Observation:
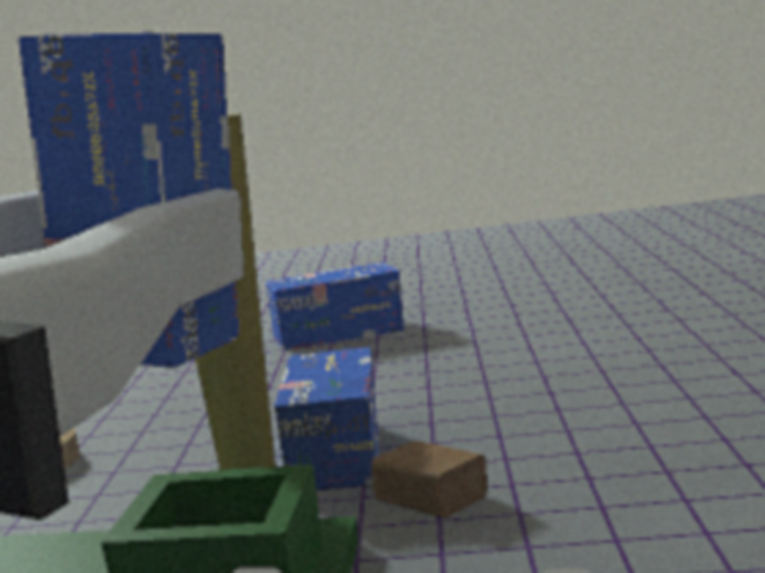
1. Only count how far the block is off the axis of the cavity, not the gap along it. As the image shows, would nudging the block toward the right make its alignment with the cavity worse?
No
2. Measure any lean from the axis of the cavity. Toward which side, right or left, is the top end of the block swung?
right
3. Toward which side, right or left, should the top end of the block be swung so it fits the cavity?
left
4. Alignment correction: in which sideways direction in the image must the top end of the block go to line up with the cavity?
Left
